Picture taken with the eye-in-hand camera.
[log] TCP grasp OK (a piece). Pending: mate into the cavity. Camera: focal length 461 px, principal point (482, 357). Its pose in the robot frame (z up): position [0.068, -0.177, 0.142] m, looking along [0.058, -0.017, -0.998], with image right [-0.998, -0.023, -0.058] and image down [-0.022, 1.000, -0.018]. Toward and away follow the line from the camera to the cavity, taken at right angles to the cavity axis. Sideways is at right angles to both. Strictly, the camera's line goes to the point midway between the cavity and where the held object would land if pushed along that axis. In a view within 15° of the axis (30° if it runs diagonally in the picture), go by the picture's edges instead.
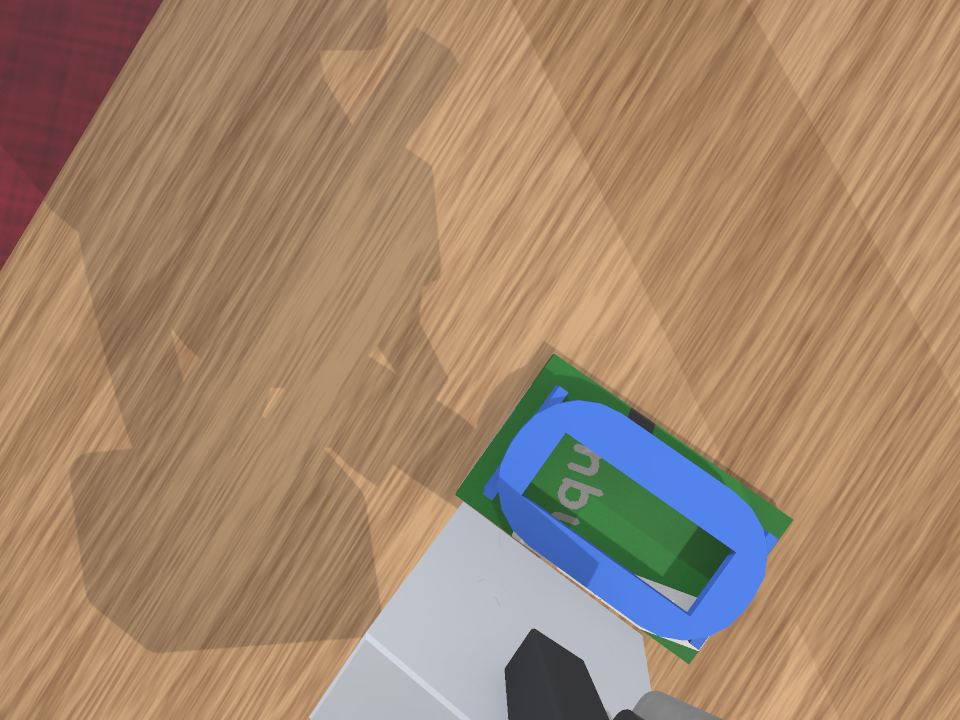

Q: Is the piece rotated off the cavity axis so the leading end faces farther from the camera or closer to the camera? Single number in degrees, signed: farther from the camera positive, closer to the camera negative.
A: -1

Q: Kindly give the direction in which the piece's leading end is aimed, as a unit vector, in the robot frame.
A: [-0.17, -0.08, -0.98]

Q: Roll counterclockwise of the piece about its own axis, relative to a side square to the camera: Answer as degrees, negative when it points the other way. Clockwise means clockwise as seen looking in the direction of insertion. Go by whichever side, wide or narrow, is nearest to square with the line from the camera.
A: -21

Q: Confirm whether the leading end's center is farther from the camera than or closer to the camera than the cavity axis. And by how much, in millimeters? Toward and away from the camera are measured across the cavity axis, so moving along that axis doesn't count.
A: Farther, 3 mm

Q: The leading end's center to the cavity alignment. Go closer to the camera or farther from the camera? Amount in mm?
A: Closer, 3 mm

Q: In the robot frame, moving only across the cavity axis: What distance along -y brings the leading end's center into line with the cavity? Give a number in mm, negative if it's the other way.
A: 14

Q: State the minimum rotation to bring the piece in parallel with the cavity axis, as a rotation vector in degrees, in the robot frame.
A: [5, -10, 0]

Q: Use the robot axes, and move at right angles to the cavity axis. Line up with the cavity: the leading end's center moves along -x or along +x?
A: -x

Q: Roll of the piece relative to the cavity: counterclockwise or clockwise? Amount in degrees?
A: Counterclockwise, 1 deg

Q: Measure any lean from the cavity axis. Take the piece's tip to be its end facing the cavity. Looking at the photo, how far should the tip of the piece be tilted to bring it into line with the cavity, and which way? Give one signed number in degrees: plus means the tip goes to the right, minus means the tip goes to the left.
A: -11°

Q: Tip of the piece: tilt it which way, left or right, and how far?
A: 11° to the left
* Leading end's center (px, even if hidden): (529, 591)
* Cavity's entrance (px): (627, 523)
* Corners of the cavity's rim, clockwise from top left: (565, 432), (736, 552), (690, 616), (521, 495)
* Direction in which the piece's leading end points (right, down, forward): [0.23, -0.06, 0.97]
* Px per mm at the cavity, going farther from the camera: 3.8
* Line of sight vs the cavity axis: 23 deg
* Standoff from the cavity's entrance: 12 mm
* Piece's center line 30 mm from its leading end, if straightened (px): (537, 674)
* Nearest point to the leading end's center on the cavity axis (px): (640, 540)
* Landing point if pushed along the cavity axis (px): (527, 570)
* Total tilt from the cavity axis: 11 deg
